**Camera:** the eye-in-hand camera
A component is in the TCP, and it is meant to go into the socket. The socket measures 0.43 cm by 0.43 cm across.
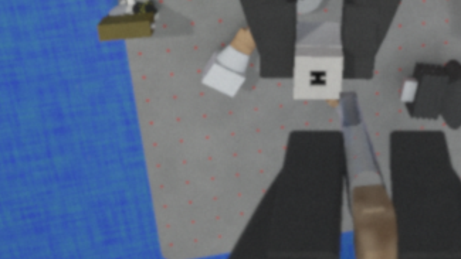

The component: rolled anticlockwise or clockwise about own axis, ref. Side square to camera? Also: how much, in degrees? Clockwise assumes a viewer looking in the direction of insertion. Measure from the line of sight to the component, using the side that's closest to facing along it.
Clockwise, 9°
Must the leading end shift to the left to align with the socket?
Yes
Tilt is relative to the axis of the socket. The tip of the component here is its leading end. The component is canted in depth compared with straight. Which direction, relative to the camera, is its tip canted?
Away from the camera
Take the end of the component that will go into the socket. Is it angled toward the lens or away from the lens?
Away from the lens
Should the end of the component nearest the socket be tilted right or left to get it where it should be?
right
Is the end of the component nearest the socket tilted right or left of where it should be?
left
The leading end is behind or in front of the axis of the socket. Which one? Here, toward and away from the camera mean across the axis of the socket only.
In front
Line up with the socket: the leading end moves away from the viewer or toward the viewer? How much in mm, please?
Away, 7 mm
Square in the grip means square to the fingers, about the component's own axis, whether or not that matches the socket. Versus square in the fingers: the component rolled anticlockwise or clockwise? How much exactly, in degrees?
0°
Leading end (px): x=347, y=99
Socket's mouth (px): x=318, y=78
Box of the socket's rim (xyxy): [310, 71, 325, 85]
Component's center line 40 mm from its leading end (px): x=373, y=231
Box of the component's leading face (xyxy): [338, 90, 355, 107]
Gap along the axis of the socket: 22 mm
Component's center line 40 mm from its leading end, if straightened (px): x=365, y=243
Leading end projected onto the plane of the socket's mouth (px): x=341, y=53
